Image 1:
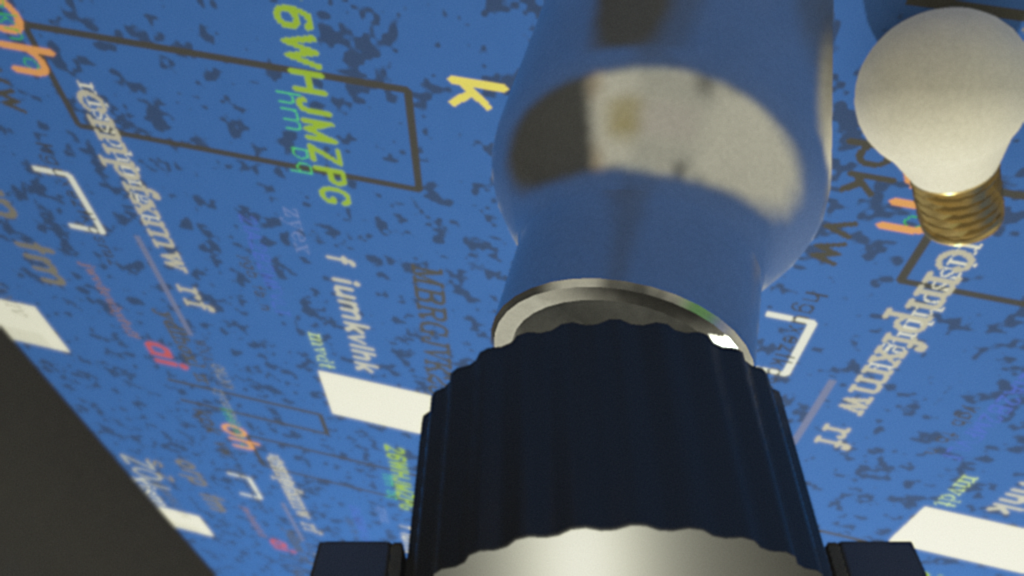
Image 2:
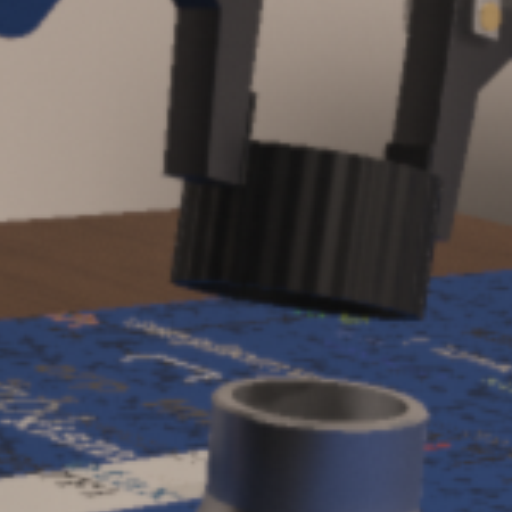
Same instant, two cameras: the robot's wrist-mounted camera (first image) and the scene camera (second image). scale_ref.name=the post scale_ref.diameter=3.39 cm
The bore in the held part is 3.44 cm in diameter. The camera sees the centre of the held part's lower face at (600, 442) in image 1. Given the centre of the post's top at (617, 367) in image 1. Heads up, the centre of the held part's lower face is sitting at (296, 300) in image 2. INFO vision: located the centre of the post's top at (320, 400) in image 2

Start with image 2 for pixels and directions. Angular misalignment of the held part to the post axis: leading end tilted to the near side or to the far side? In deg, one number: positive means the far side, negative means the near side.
-15
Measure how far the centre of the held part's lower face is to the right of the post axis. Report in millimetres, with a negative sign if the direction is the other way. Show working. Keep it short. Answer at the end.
Leading end at (296, 300), post at (320, 400)
Gap along the axis ≈ 14.4 mm
Pushed straight on, it lands at (290, 391)
Its miss has a component of 30.7 px left
Scale that way ≈ 6.39 px/mm
Offset = 30.7 / 6.39 = 4.8 mm
Answer: -4.8
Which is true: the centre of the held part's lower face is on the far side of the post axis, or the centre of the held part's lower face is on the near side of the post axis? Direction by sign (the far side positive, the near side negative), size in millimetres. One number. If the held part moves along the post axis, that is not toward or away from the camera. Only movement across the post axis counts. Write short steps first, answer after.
Image 2: leading end at (296, 300), post at (320, 400)
Image 1: leading end at (600, 442), post at (617, 367)
Let g be the gap along the axis, d the offset away from image 2's camera, and s the offset to the right in image 2
s ≈ -4.8 mm
In image 2 it looks 15.1 mm out along the axis: 0.98 g + 0.22 d = 15.1
In image 1 it looks -0.2 mm across the axis (right is positive): 0.7 d + 0.71 s = -0.2
Solving: g = 14.4 mm, d = 4.6 mm
Answer: 4.6
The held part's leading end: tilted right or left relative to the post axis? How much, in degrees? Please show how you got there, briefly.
Leading end at (296, 300)
20 mm back along its center line: (315, 172)
If it were straight, that would be at (306, 172)
The difference has a component of 8.1 px right
At about 6.47 px/mm, that's 8.1 / 6.47 = 1.3 mm
Its tail end leans asin(1.3 / 20) = 4° that way, so its leading end points left
Answer: left, 4°
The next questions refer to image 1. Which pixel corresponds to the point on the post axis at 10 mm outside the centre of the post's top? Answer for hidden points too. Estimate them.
(603, 435)
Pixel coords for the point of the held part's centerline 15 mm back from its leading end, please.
(611, 569)
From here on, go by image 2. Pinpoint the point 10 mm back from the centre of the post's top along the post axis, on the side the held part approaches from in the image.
(325, 337)
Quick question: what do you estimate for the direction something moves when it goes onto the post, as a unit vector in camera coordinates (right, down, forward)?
[-0.08, 0.94, 0.34]
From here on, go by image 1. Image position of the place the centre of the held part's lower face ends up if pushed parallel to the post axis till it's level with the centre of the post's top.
(621, 338)
